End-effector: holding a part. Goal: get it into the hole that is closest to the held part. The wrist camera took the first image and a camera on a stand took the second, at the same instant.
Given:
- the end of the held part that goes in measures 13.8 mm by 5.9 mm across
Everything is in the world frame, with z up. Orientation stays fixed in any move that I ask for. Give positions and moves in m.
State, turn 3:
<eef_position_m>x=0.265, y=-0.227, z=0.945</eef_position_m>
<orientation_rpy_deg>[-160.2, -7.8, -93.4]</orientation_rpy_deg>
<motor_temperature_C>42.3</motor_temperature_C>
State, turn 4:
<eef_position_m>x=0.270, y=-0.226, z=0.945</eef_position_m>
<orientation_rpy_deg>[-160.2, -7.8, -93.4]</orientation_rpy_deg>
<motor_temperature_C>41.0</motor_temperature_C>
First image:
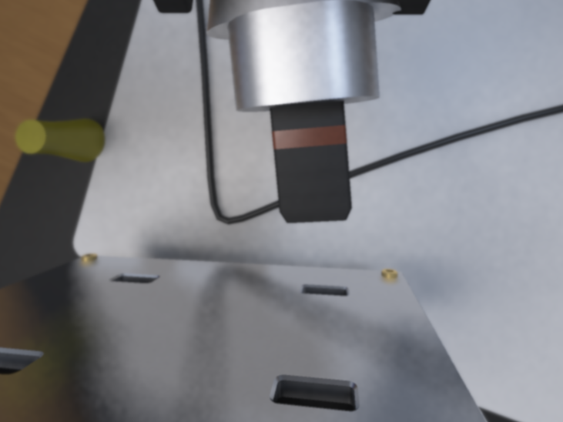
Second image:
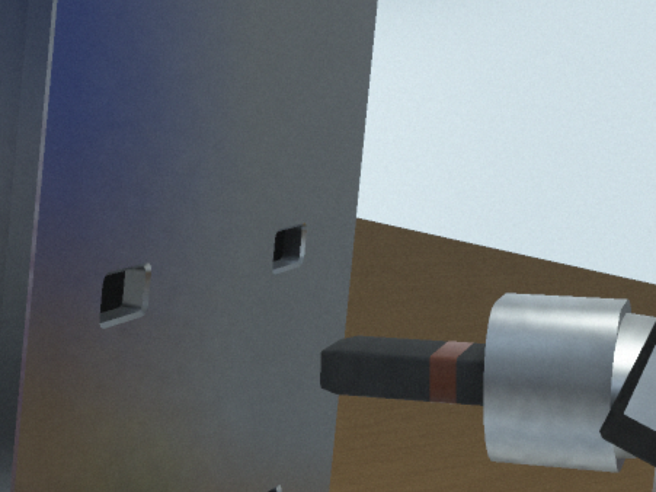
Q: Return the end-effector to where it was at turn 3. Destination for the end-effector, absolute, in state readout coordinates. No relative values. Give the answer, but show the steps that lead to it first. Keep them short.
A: Now at x=0.270, y=-0.226, z=0.945
Move by x=-0.005, y=-0.001, z=0.000
x: 0.270 - 0.005 = 0.265
y: -0.226 - 0.001 = -0.227
z: 0.945 + 0.000 = 0.945
=> x=0.265, y=-0.227, z=0.945
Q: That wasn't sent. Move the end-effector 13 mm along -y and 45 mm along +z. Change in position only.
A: x=0.000, y=-0.013, z=0.045
